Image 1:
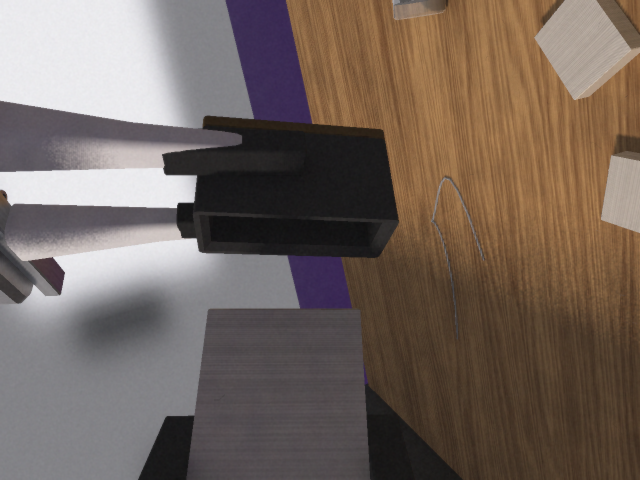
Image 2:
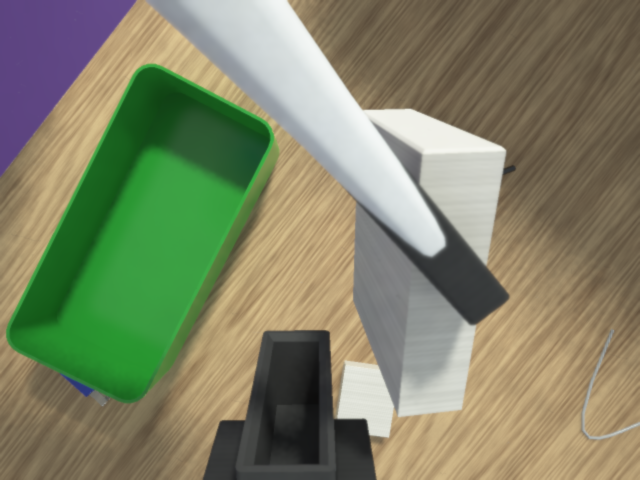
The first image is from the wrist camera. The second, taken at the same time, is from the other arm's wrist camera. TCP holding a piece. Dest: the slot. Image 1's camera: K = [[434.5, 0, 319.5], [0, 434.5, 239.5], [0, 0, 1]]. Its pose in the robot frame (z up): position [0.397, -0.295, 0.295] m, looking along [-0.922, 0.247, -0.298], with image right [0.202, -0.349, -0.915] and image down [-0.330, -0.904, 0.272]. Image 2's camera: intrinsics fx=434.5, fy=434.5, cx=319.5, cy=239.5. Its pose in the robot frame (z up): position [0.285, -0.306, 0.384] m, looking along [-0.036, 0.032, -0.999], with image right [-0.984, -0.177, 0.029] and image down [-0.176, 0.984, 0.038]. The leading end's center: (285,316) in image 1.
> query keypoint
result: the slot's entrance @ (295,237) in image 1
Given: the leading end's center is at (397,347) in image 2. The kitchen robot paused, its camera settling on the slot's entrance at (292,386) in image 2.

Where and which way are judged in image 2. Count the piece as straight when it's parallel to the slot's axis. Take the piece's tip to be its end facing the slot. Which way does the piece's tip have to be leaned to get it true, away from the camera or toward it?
Toward
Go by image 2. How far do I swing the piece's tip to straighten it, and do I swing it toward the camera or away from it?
3°, toward the camera
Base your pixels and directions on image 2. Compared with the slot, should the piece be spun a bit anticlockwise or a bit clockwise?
clockwise
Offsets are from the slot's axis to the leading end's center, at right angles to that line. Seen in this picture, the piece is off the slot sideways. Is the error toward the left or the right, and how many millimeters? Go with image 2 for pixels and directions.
Toward the right, 28.5 mm
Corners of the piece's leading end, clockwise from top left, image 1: (210,308), (358,308), (354,322), (217,322)
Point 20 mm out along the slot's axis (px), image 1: (297,303)
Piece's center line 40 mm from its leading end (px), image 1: (281,452)
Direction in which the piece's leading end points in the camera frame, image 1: [-0.01, -0.86, 0.50]
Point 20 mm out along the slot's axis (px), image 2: (289,324)
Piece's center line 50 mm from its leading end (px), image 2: (413,162)
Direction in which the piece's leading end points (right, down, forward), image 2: [0.00, 0.91, 0.41]
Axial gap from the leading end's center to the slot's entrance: 13.1 mm
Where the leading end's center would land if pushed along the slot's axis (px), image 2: (394,386)
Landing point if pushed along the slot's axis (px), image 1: (284,279)
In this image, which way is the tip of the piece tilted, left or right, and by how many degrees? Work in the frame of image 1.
Right, 3 degrees
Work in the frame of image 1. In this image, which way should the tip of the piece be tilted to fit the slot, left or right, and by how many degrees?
Left, 3 degrees
